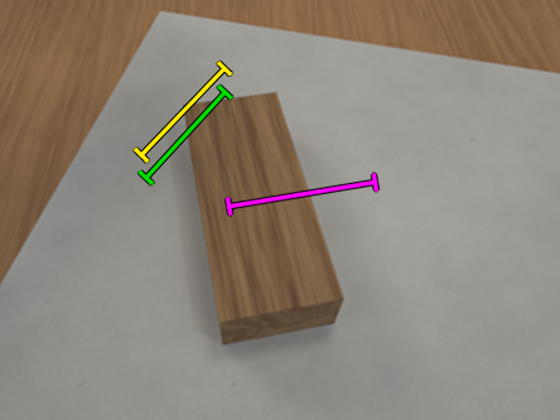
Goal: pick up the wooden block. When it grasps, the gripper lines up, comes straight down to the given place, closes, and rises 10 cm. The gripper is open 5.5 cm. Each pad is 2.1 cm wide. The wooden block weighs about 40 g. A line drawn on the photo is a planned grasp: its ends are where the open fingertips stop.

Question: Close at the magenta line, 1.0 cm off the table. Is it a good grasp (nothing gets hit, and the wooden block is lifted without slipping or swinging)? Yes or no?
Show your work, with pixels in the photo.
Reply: Open fingertips: (229, 206) and (375, 182)
Way in: a finger hits the wooden block at (232, 215).
Answer: No
